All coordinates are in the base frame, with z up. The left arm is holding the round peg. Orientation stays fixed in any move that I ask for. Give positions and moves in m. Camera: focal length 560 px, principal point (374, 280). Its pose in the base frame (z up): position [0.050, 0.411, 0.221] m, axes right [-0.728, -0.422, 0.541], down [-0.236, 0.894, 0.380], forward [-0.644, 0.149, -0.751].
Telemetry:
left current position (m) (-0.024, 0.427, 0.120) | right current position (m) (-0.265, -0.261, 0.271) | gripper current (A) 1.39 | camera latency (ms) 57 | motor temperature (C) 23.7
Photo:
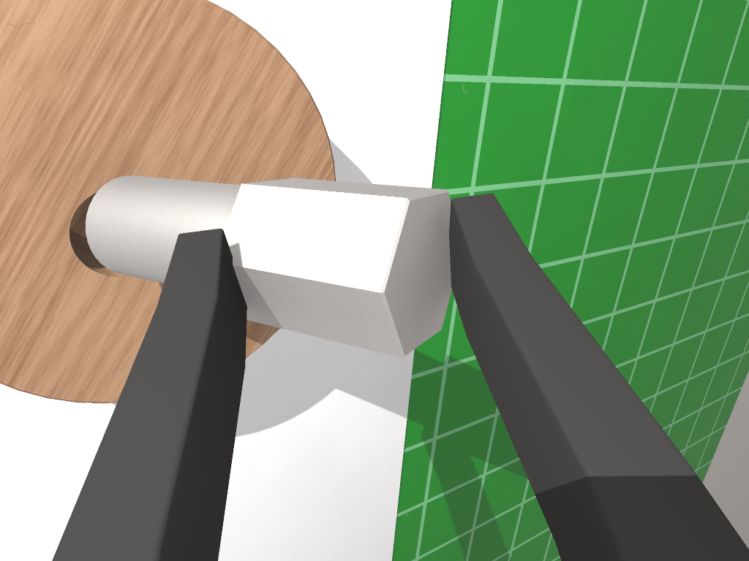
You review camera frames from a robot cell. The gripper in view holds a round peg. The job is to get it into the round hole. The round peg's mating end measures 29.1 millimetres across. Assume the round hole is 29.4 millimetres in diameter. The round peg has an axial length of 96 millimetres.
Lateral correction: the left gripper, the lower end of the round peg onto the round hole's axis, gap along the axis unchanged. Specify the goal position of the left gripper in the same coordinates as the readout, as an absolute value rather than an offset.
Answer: (-0.025, 0.432, 0.120)
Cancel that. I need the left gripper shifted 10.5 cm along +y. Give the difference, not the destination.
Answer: (0.000, 0.105, 0.000)
